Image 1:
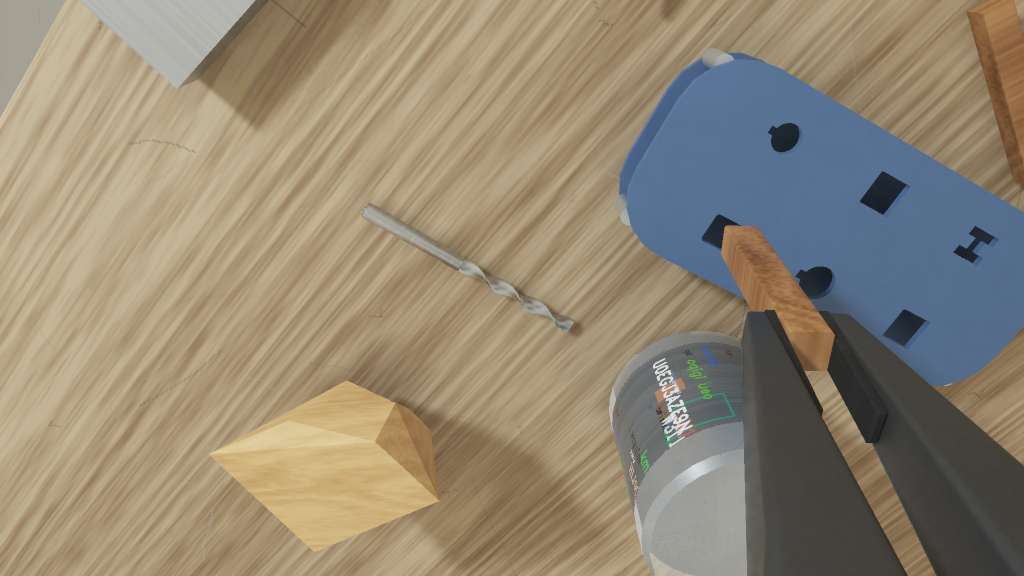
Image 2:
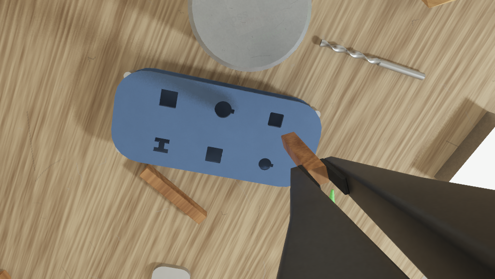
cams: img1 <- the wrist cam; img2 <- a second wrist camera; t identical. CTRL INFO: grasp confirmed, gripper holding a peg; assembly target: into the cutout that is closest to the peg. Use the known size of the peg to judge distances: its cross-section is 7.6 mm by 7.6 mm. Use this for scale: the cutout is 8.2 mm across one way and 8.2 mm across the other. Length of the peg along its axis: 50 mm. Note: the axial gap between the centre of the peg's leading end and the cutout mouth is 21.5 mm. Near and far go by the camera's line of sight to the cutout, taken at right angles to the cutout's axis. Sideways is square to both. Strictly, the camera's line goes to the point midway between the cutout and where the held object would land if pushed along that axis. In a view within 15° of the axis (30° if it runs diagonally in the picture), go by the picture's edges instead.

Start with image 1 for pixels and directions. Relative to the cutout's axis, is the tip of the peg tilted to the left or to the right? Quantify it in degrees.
4° right
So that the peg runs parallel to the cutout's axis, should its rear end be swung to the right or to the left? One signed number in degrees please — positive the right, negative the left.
4
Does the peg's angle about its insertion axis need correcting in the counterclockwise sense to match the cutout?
No.
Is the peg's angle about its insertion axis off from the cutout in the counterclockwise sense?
Yes.
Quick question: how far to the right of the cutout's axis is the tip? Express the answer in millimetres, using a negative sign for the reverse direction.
-2.8
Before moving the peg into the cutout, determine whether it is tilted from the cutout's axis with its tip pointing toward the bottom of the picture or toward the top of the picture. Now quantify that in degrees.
0°
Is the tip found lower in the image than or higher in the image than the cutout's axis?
higher
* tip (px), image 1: [739, 241]
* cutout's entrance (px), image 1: [722, 233]
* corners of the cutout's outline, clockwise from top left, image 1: [717, 213], [743, 227], [725, 252], [700, 239]
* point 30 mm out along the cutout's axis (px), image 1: [759, 281]
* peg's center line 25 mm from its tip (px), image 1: [768, 287]
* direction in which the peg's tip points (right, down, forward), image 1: [0.04, -0.43, 0.90]
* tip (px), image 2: [289, 140]
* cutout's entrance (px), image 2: [275, 120]
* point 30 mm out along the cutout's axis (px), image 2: [283, 135]
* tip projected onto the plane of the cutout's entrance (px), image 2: [283, 128]
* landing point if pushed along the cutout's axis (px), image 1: [714, 210]
